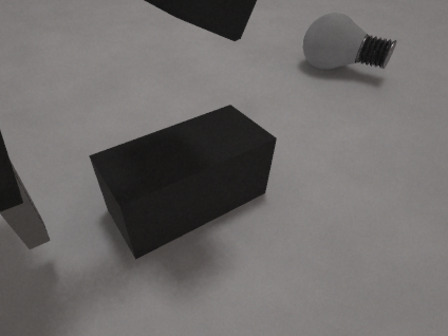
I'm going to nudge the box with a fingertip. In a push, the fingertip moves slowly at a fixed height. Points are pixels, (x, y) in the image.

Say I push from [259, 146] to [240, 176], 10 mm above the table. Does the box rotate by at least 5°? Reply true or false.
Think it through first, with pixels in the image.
In the image, it goes mostly down.
The center of mass is at [186, 176]. Projected to the push's height, it's at [187, 190].
The push's line passes right of the center of mass.
Pushing down, right of the center of mass, turns it clockwise.
Answer: true
